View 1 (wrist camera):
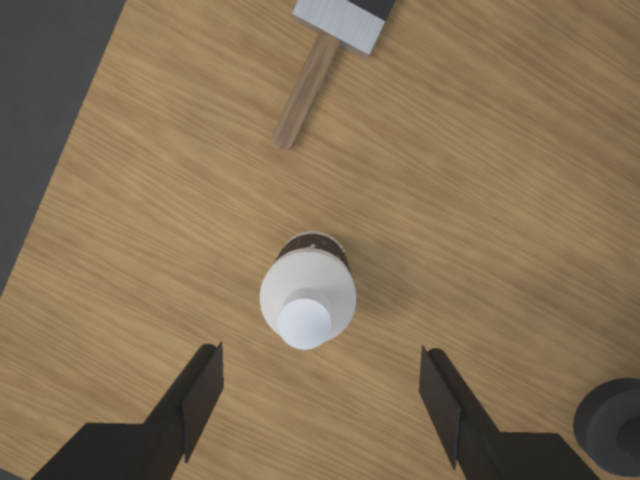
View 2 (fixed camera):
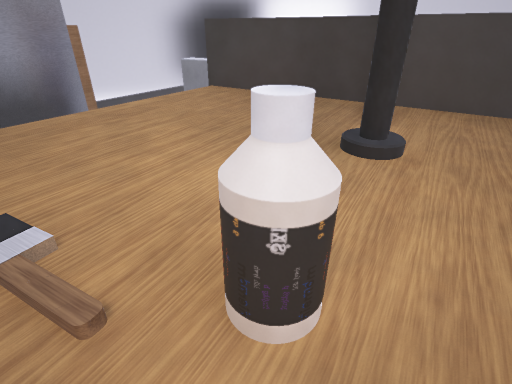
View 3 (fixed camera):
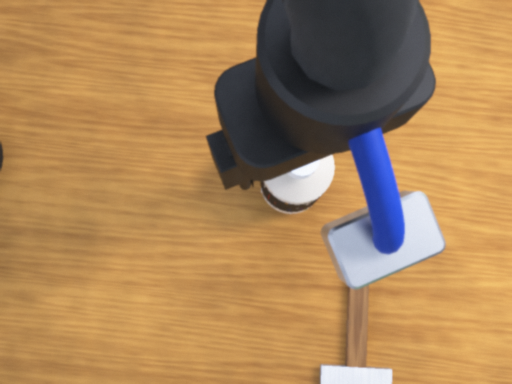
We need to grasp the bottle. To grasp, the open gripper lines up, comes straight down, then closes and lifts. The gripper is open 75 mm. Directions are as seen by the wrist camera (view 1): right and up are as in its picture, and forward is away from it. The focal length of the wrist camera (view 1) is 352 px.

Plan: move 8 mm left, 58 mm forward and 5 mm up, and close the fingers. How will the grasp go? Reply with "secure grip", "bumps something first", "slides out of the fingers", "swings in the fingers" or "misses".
secure grip

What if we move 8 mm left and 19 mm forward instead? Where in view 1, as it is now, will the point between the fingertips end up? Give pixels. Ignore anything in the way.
[301, 350]

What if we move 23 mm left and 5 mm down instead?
[262, 378]

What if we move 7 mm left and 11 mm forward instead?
[304, 356]

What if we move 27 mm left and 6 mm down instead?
[249, 383]

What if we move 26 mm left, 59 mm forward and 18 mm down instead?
[273, 361]

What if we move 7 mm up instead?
[321, 347]

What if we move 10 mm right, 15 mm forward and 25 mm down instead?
[345, 411]

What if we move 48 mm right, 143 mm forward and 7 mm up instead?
[381, 292]
